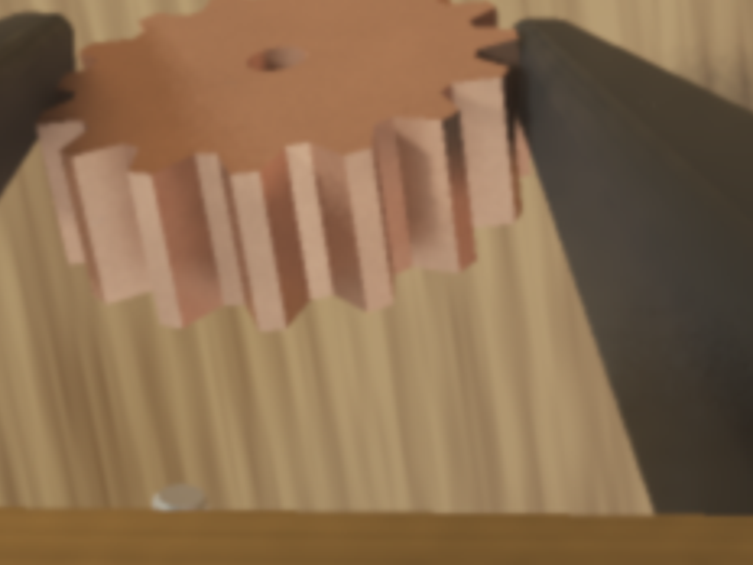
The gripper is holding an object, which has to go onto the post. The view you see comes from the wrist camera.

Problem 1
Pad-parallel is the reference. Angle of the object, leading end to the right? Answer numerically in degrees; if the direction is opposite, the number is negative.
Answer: +8
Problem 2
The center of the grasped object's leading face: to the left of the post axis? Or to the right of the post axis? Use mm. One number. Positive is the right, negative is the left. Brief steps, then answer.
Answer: Leading end at [298, 191], post at [181, 495]
Gap along the axis ≈ 33.6 mm
Pushed straight on, it lands at [283, 490]
Its miss has a component of 101.9 px to the right
Scale that way ≈ 9.17 px/mm
Offset = 101.9 / 9.17 = 11.1 mm
So: +11.1
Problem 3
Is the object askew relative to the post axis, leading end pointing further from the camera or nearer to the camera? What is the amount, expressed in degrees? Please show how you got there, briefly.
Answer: If it were straight, the object would be seen about 76° from end-on
It's seen about 62° from end-on
Its back end leans 76 - 62 = 14° nearer to the camera, so its leading end points further from the camera
So: 14° further
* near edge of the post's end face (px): [179, 507]
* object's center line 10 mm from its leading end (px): [284, 107]
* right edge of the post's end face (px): [203, 495]
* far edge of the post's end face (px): [182, 484]
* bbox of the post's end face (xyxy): [158, 484, 203, 507]
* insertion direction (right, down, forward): [-0.05, 1.00, 0.07]
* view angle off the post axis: 62°
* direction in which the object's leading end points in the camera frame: [0.13, 0.94, 0.32]
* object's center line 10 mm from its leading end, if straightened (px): [303, 99]
